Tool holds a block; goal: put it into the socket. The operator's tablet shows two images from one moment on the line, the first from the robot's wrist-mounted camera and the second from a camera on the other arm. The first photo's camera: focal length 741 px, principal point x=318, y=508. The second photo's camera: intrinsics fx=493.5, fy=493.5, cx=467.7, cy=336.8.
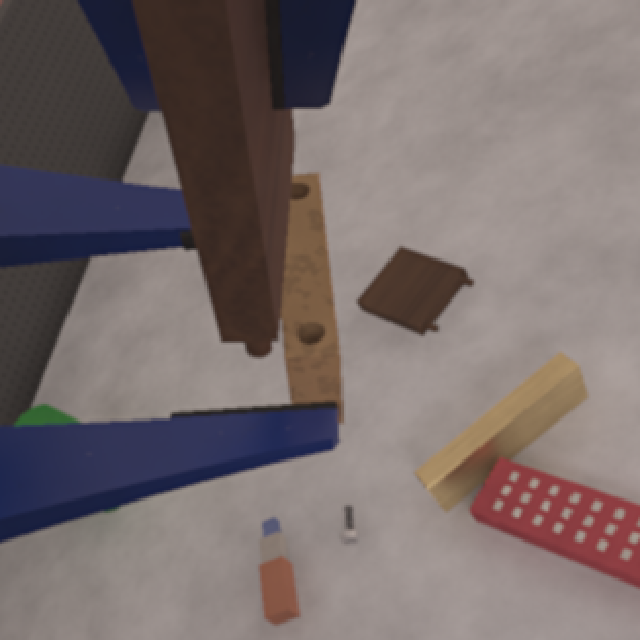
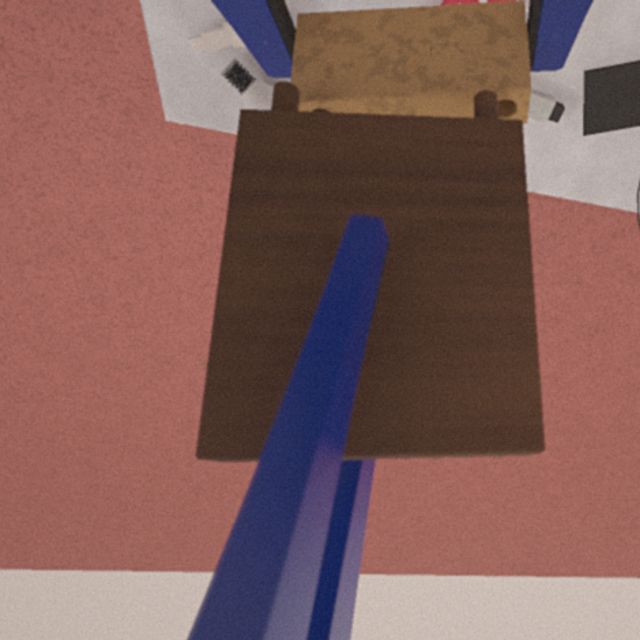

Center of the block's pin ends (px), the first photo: x=267, y=271
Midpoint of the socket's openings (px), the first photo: x=303, y=257
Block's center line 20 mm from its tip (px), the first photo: x=254, y=186
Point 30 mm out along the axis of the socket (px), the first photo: x=289, y=121
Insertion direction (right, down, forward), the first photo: [0.06, 0.46, 0.88]
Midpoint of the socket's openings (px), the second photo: x=413, y=113
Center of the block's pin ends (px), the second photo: x=388, y=92
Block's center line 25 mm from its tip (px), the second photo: x=385, y=200
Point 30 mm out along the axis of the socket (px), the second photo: x=412, y=237
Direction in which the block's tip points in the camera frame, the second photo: [-0.03, -0.96, 0.29]
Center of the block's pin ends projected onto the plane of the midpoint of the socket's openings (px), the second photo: x=388, y=88
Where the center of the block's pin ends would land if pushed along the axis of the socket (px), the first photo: x=268, y=275

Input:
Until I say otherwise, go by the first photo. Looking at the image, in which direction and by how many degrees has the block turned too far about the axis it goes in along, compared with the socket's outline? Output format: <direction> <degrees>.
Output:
clockwise 7

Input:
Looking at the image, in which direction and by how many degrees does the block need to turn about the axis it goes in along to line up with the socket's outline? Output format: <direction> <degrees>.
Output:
counterclockwise 7

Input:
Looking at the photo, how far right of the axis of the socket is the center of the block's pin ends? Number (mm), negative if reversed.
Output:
-8

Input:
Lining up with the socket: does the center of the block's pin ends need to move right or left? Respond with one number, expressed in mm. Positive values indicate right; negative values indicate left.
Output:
8

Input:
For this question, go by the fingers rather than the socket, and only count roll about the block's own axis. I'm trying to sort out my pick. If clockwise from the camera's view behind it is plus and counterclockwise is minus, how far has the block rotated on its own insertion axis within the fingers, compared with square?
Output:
4°

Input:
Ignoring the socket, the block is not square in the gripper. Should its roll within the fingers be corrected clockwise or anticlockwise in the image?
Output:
Anticlockwise

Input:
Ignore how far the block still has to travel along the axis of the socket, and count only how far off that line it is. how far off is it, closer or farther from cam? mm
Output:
closer, 4 mm

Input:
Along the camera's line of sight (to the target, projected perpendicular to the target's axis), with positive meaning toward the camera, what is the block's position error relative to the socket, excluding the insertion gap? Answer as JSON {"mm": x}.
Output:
{"mm": 4}
